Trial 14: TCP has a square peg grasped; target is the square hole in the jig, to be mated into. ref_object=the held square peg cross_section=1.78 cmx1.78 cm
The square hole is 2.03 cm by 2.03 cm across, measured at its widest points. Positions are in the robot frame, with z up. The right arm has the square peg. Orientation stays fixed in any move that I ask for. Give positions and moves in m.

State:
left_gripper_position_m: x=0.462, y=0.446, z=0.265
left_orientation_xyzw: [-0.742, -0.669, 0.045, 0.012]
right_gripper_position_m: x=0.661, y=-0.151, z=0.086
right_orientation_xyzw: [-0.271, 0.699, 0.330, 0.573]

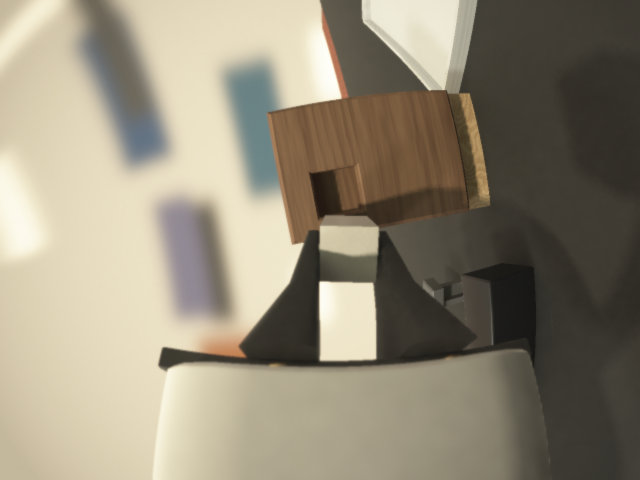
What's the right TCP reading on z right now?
0.086
